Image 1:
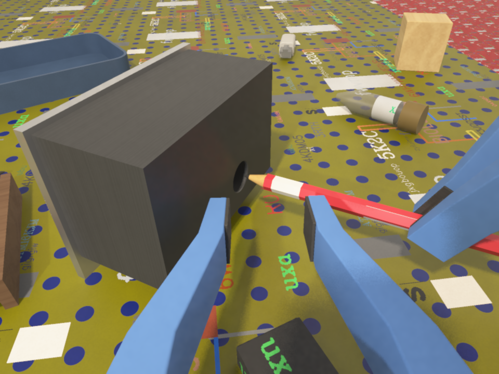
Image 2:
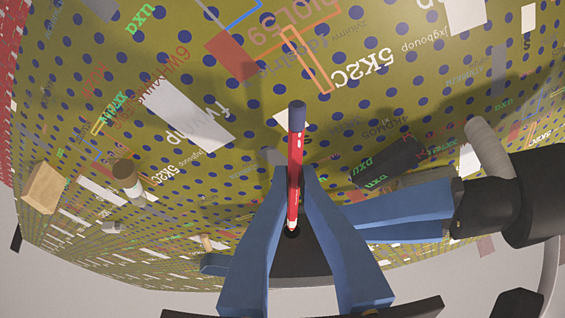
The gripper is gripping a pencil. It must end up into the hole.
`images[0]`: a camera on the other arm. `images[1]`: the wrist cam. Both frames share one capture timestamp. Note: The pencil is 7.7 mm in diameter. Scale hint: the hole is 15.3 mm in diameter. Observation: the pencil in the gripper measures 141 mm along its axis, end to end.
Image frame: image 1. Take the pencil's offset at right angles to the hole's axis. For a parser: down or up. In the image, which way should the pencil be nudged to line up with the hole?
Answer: down
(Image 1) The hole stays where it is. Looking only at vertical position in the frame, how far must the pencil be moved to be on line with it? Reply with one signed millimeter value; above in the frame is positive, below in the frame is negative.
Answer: -1.0 mm
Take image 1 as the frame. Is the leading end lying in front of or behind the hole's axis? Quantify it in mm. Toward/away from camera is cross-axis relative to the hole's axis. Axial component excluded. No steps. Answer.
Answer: in front, 0.2 mm
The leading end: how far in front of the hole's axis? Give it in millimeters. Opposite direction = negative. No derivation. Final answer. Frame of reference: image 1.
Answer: +0.2
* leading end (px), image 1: (244, 175)
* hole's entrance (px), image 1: (240, 176)
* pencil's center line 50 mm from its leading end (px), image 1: (348, 204)
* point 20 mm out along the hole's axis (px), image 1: (279, 187)
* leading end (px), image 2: (291, 230)
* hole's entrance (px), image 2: (291, 230)
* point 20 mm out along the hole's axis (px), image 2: (292, 221)
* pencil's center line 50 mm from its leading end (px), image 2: (292, 205)
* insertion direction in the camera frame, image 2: [0.02, 0.62, 0.79]
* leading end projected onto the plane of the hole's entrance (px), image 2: (291, 231)
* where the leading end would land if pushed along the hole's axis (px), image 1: (241, 174)
